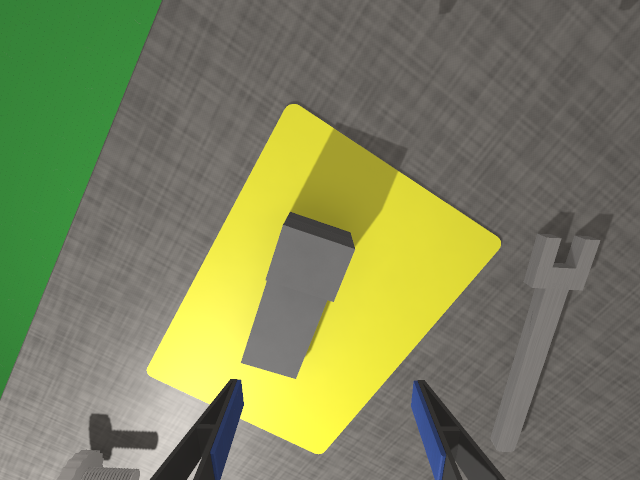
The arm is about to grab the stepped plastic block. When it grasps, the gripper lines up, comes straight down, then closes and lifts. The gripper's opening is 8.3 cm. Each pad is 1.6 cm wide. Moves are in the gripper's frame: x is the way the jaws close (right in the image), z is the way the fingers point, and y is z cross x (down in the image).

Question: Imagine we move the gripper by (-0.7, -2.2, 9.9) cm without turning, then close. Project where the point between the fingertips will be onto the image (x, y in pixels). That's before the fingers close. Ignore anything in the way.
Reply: (317, 270)

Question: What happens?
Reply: It's held firmly, and lifts cleanly.

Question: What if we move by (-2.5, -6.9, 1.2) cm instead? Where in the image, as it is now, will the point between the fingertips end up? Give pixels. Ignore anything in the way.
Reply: (272, 252)

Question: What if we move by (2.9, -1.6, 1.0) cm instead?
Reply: (383, 351)
